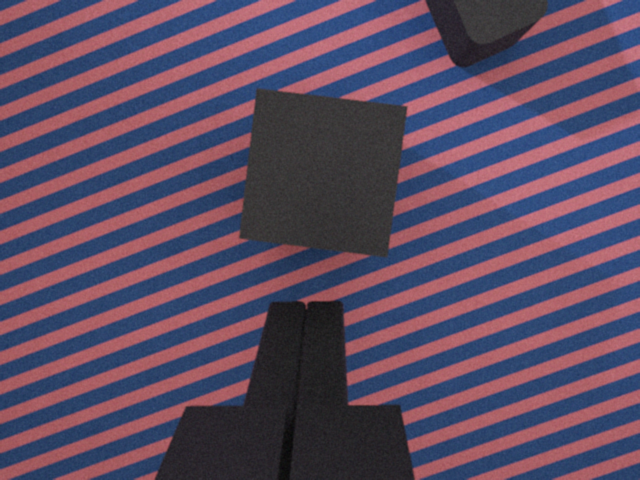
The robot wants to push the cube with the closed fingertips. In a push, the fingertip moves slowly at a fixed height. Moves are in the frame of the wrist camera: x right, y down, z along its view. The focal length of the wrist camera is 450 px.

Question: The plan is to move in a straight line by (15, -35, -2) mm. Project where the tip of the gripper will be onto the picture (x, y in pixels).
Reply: (350, 215)

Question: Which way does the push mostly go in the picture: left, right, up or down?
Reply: up

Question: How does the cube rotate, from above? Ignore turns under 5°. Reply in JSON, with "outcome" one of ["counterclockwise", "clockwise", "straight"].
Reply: {"outcome": "counterclockwise"}

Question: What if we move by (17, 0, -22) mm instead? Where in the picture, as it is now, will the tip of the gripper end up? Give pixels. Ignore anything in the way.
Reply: (361, 332)

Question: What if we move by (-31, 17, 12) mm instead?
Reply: (225, 359)

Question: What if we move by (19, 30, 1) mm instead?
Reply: (361, 407)
